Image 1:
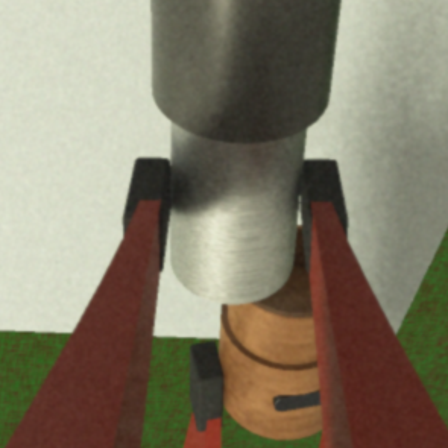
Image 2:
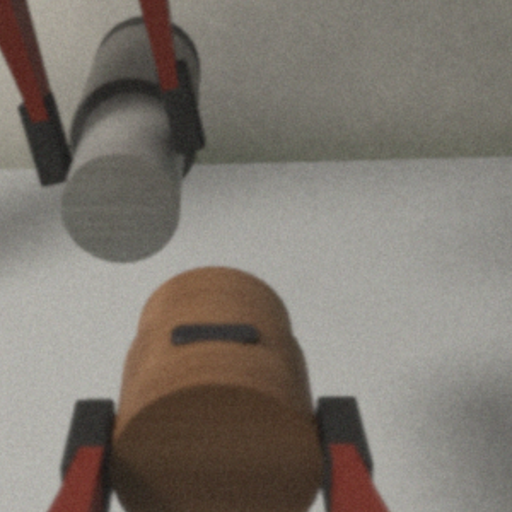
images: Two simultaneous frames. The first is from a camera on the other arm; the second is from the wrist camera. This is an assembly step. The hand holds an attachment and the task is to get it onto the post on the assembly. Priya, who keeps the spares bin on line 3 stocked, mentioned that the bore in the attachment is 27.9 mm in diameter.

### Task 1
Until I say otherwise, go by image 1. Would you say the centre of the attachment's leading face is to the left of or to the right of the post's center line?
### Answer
Right

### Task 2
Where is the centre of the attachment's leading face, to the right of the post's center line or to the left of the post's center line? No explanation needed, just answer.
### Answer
Right

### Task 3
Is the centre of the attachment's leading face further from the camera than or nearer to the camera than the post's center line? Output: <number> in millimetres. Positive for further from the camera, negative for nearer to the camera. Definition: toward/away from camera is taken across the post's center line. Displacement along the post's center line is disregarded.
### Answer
22

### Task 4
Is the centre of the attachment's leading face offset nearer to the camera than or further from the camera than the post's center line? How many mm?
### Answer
22 mm further
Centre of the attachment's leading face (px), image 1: [293, 267]
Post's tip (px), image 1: [231, 256]
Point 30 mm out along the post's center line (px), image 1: [226, 351]
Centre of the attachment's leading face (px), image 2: [214, 333]
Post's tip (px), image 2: [120, 210]
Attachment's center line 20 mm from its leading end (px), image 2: [215, 391]
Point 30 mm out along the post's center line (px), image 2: [108, 275]
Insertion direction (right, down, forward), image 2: [0.01, -0.44, 0.90]
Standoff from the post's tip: 24 mm
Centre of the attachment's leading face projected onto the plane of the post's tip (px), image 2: [213, 276]
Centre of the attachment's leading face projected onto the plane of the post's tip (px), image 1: [301, 192]
